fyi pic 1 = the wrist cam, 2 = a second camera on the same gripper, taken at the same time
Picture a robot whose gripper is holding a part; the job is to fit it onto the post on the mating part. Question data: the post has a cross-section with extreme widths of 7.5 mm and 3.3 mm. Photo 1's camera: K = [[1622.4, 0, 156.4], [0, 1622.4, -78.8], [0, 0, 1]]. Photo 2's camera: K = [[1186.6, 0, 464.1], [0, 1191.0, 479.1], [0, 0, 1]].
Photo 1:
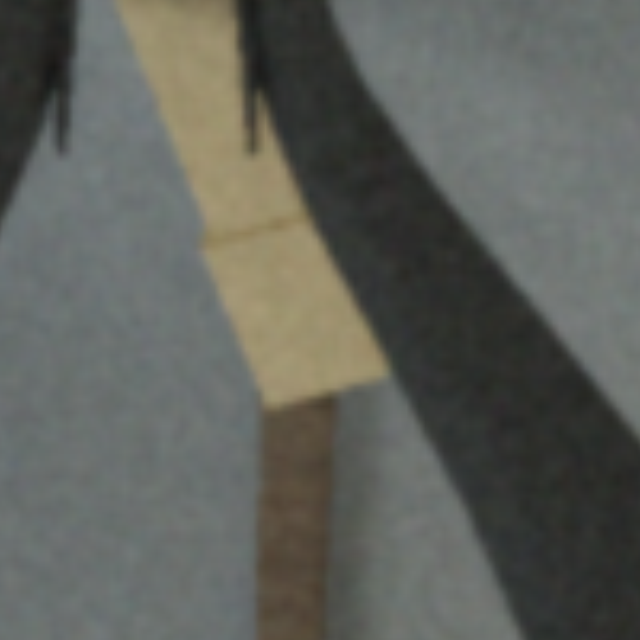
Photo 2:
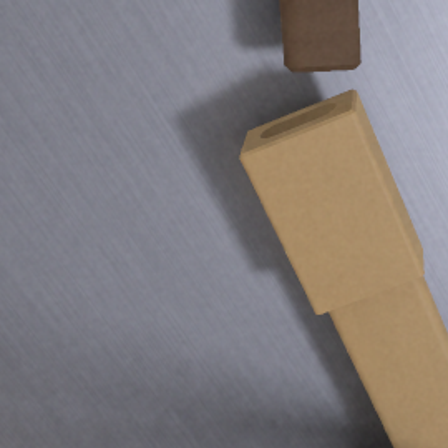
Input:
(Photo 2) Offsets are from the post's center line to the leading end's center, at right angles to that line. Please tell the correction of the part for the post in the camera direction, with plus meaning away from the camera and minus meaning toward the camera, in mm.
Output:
+1.7 mm
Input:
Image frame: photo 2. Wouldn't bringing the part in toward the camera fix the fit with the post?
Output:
No
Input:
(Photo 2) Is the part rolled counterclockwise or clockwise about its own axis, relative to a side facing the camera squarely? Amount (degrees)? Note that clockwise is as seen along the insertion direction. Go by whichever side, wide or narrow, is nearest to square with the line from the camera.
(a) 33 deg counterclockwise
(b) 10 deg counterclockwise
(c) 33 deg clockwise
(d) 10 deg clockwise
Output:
b
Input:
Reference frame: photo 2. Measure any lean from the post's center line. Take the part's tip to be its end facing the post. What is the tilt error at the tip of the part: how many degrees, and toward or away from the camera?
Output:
5° toward the camera
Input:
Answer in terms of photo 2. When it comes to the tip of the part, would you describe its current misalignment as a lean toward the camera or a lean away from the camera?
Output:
Toward
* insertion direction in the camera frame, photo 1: [0.01, 0.90, 0.44]
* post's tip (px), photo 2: (323, 69)
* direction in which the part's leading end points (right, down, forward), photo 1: [0.35, 0.89, 0.30]
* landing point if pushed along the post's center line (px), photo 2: (294, 73)
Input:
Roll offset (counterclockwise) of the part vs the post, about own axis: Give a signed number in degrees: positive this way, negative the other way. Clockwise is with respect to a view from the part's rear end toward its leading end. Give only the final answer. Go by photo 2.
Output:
12
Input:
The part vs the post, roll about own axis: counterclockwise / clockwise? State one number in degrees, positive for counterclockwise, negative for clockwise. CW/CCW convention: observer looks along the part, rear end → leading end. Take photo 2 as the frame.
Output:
12
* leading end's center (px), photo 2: (297, 120)
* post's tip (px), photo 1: (297, 388)
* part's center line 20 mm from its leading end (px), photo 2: (377, 296)
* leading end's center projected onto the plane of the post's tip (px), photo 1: (326, 403)
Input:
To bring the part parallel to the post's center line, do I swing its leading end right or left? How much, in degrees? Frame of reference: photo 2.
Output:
20 deg right
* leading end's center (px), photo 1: (327, 368)
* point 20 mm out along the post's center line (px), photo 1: (303, 222)
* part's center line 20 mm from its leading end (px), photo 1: (258, 192)
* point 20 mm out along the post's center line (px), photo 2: (336, 270)
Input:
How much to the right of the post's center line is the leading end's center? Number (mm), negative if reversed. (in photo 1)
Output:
2.8
